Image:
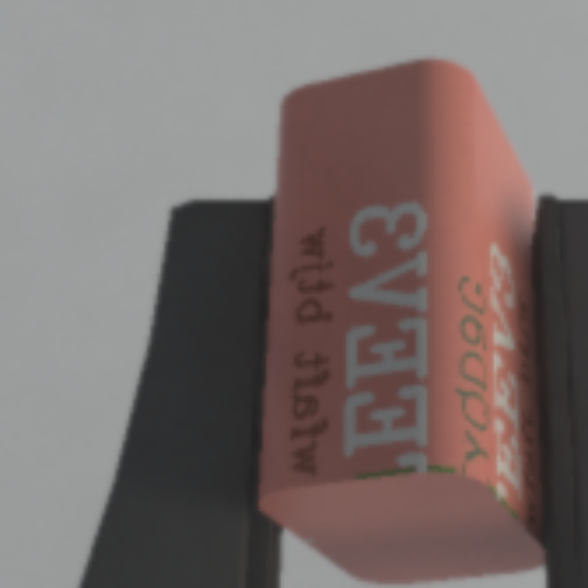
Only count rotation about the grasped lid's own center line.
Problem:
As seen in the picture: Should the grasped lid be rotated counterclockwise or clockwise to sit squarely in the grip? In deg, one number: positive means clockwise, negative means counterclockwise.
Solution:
20
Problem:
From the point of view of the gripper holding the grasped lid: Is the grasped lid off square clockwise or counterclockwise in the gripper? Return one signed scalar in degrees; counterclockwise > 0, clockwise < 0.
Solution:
20
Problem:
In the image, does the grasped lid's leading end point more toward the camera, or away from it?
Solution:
away
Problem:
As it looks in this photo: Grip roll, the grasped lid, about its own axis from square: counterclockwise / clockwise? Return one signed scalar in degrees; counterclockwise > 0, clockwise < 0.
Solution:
20
